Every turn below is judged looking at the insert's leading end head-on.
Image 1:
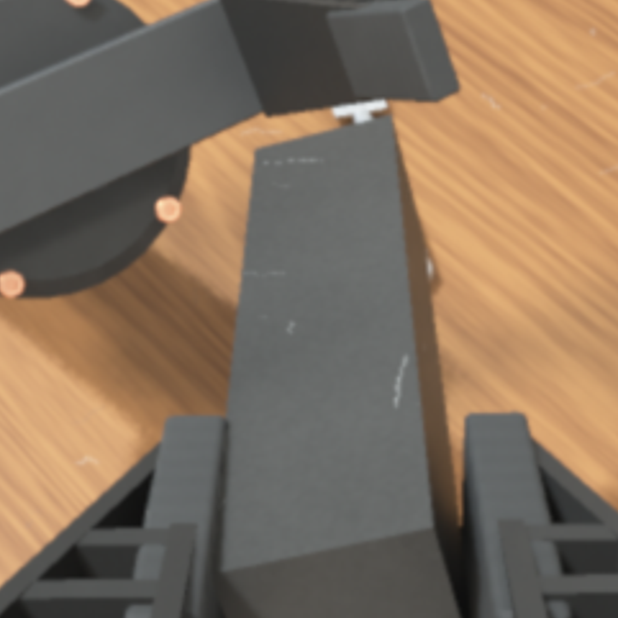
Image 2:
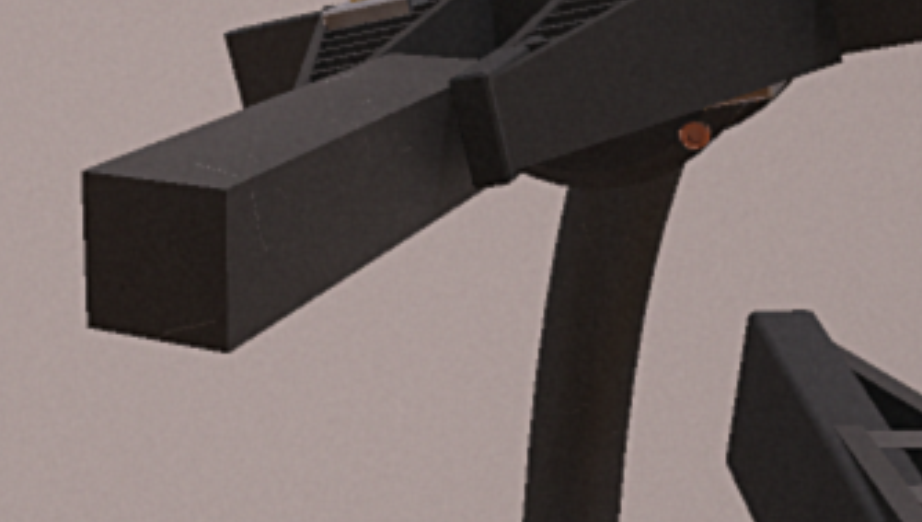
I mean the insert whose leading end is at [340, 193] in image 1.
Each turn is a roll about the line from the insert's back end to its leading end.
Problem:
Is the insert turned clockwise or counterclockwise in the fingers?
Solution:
clockwise
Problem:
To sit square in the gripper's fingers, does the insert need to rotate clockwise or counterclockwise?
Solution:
counterclockwise
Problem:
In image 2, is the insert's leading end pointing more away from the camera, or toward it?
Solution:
toward
